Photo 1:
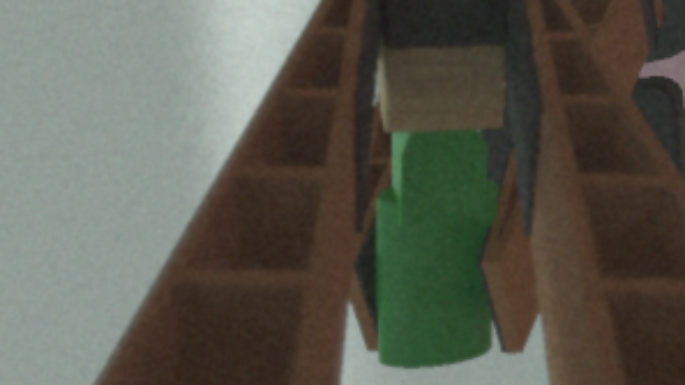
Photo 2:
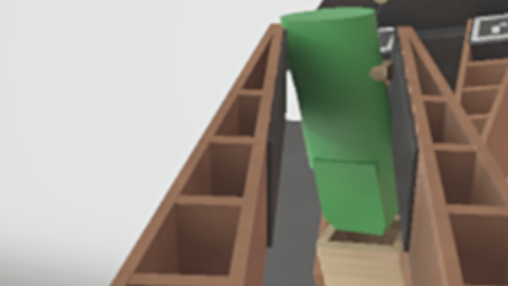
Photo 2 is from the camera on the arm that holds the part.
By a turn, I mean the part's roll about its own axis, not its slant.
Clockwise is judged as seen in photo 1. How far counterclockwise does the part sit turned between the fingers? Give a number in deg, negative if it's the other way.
28

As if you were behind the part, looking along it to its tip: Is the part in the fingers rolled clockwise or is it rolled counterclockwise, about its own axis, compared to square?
Clockwise
